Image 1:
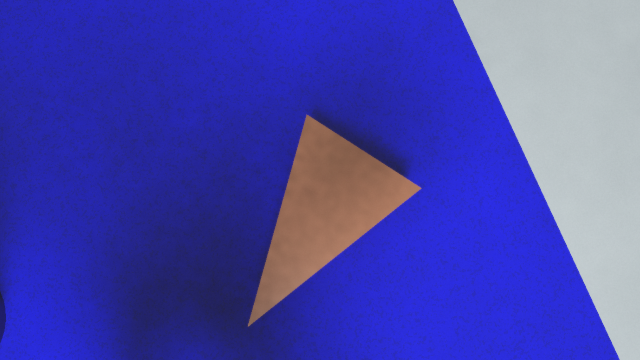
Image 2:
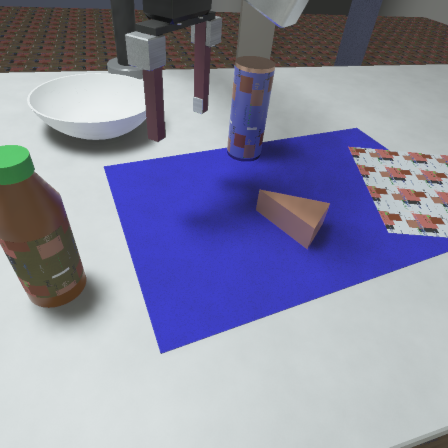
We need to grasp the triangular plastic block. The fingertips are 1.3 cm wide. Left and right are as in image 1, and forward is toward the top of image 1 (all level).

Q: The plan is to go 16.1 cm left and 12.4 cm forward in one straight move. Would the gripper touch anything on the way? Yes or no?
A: Yes
